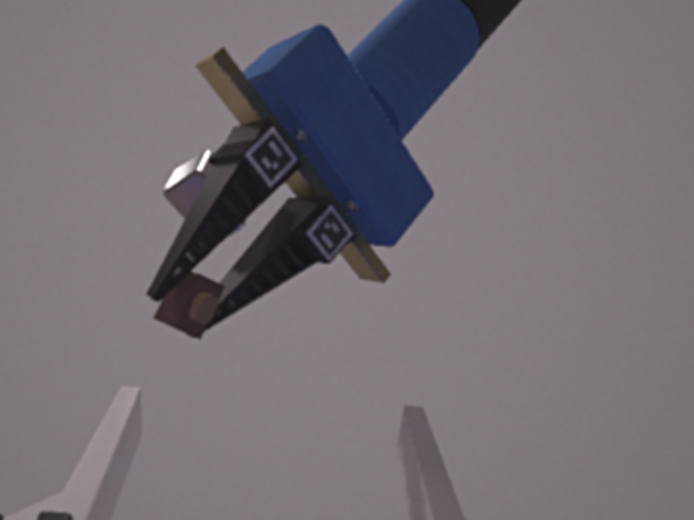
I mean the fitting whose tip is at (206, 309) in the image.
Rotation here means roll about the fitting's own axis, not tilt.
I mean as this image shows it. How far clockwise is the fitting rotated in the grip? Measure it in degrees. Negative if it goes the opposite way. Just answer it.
-19
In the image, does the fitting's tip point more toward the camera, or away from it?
Toward
